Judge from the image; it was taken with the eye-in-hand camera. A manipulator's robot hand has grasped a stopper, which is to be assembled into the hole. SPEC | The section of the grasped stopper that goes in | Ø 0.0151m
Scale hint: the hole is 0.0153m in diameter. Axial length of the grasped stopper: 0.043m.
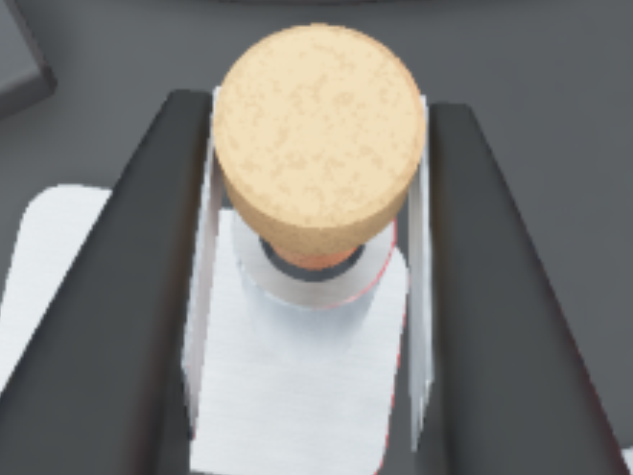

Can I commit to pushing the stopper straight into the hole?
Yes. It's lined up and straight, so slide it straight in.
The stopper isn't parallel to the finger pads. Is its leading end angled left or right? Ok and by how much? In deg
0 degrees
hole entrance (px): (313, 226)
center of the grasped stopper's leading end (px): (314, 218)
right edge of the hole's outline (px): (369, 227)
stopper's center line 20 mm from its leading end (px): (316, 180)
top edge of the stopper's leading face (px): (314, 168)
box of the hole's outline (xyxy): [257, 173, 369, 282]
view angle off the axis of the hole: 12 degrees
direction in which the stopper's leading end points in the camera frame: [-0.01, 0.28, 0.96]
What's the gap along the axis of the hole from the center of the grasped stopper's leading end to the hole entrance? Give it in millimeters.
Hard to tell from nearly end-on: probably 0 to 14 mm. A side view would settle it.
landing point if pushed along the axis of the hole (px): (313, 226)
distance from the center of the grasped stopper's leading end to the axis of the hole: 0.1 mm
